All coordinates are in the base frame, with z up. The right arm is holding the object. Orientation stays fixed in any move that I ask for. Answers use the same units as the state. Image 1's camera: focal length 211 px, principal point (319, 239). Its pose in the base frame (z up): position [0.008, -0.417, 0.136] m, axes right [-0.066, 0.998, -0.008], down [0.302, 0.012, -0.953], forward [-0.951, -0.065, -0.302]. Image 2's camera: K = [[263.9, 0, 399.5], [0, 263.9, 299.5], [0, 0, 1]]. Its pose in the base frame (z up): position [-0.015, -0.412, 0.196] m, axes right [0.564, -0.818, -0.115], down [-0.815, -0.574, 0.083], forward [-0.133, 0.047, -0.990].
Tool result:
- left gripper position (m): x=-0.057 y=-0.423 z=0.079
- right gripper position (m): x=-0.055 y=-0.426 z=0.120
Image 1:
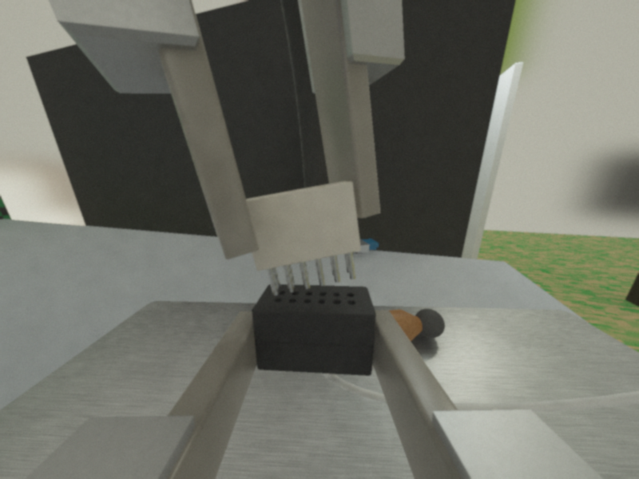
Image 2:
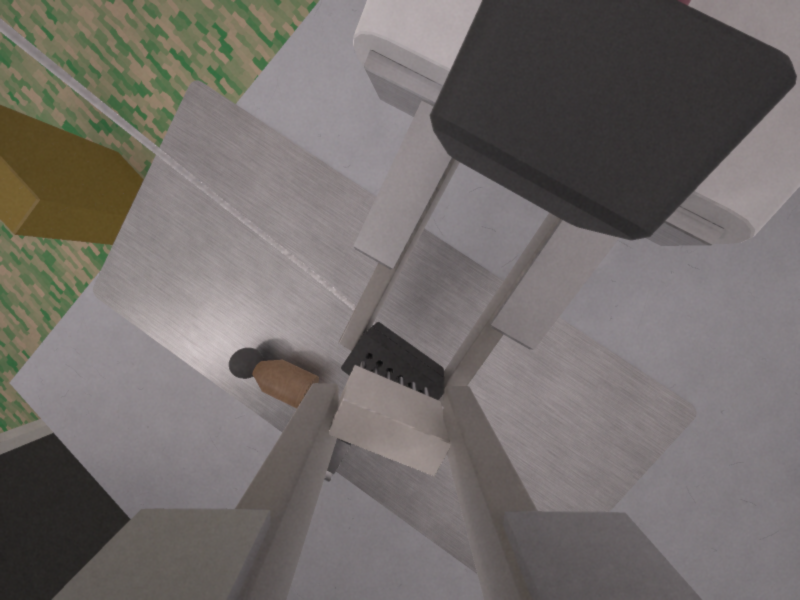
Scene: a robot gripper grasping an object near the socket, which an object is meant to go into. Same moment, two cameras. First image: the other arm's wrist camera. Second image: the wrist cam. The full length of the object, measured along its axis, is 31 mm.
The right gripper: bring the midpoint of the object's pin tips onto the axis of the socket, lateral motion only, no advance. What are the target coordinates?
x=-0.058 y=-0.426 z=0.120

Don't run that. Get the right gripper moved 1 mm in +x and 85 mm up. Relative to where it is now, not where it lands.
x=0.001 y=0.000 z=0.085
